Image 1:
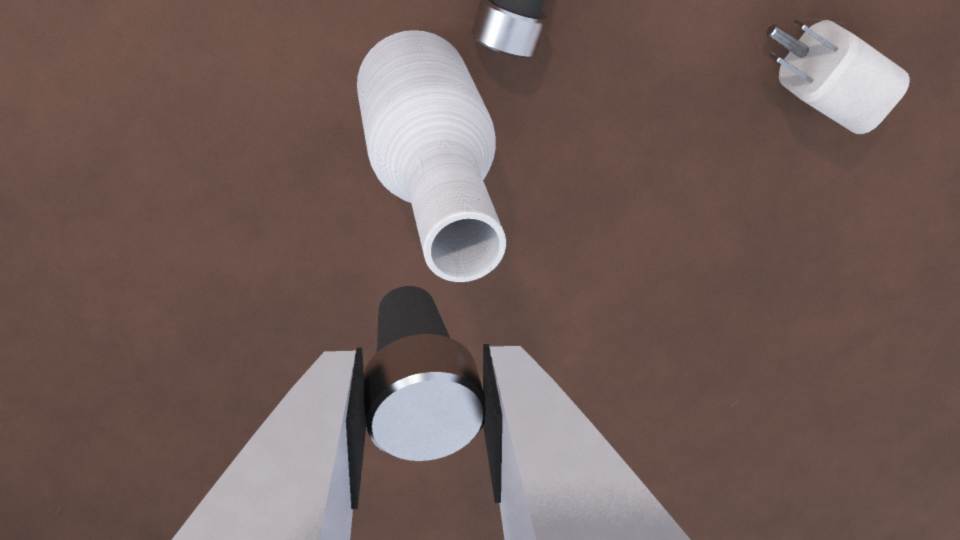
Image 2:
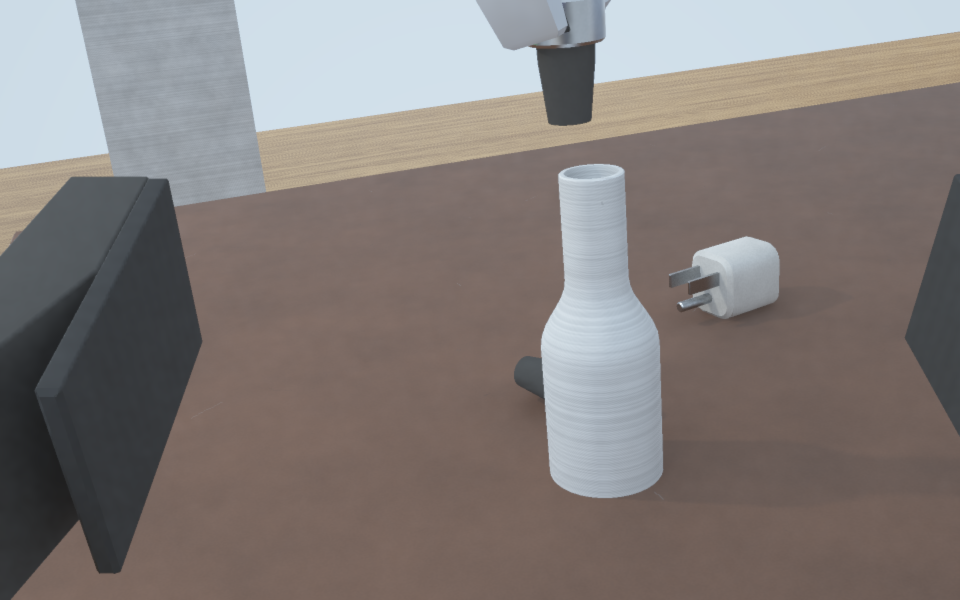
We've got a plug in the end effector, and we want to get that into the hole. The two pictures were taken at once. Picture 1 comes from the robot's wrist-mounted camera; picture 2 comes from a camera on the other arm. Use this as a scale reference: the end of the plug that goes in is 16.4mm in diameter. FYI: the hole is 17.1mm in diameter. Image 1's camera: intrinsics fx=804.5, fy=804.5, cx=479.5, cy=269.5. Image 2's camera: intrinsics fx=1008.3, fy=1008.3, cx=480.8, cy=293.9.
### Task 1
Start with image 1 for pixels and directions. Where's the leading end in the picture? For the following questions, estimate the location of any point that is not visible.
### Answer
x=406, y=308

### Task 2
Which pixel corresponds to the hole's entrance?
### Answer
x=465, y=248

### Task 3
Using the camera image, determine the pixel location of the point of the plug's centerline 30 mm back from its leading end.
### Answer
x=424, y=402

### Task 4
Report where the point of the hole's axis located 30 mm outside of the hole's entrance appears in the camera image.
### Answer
x=489, y=324

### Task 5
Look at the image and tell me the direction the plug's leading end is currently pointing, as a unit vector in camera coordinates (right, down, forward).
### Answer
[-0.19, -0.56, 0.80]

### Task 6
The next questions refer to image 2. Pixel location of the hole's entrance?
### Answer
x=591, y=171

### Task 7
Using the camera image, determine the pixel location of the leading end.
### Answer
x=569, y=121

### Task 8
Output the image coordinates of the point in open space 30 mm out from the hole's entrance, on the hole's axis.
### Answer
x=586, y=74

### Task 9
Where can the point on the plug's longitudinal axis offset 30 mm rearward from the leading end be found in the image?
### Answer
x=563, y=14

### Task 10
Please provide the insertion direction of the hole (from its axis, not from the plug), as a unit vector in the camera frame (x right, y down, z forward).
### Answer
[0.09, 0.93, 0.35]

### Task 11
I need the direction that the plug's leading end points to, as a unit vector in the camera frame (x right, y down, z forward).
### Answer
[0.09, 0.93, 0.35]

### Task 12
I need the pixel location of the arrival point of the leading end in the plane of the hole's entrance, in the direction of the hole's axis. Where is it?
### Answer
x=573, y=186

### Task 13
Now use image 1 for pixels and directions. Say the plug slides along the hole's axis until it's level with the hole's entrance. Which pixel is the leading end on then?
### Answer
x=397, y=260

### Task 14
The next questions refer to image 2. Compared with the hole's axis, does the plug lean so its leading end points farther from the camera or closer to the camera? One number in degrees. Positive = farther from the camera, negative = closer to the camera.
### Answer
0

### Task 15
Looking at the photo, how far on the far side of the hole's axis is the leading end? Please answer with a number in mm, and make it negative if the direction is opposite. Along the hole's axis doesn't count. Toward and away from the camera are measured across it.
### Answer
-15.9

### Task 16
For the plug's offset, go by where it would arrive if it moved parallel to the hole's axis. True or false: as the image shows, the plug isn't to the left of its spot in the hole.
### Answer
False

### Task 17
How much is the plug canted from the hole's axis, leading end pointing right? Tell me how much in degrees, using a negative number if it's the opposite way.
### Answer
0

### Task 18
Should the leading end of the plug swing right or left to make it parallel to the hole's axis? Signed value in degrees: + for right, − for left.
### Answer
0
